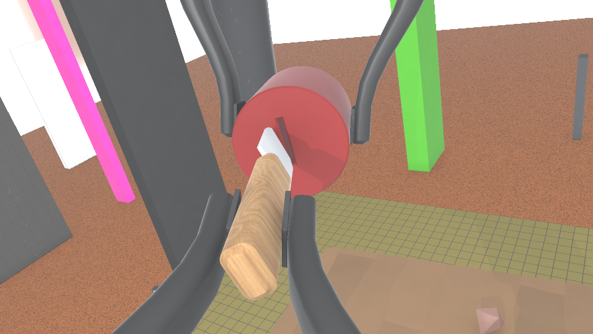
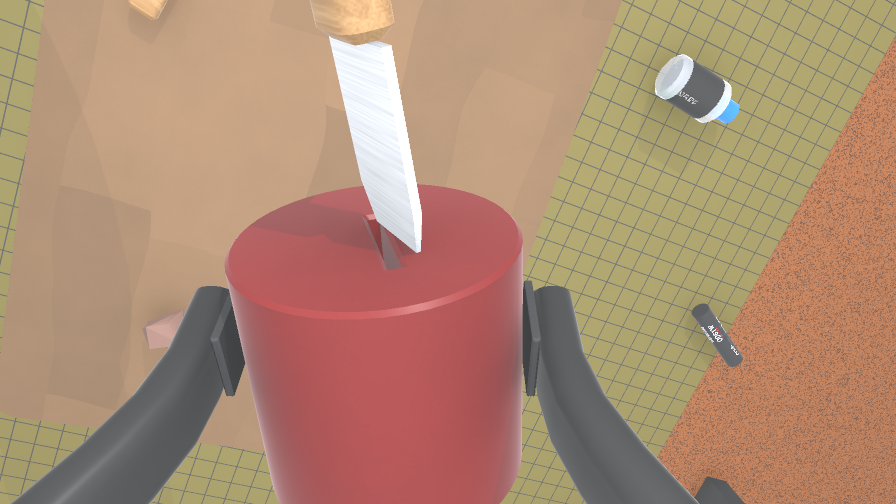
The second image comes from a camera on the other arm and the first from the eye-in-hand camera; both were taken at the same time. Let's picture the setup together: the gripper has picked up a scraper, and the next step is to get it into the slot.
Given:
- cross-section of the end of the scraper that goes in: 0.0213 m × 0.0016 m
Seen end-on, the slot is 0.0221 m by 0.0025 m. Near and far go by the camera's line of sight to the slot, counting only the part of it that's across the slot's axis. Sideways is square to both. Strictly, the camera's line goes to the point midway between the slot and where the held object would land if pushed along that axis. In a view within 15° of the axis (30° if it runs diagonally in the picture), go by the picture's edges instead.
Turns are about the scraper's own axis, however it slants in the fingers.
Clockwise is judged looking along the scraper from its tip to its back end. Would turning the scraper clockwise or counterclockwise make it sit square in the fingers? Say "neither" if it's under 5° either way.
Counterclockwise
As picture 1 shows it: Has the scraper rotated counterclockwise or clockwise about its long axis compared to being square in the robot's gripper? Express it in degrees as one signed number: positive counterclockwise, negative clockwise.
31.3
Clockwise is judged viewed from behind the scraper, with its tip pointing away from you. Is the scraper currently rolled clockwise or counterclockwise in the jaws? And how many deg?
31.3° counterclockwise
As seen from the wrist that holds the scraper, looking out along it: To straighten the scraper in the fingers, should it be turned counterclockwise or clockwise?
Clockwise
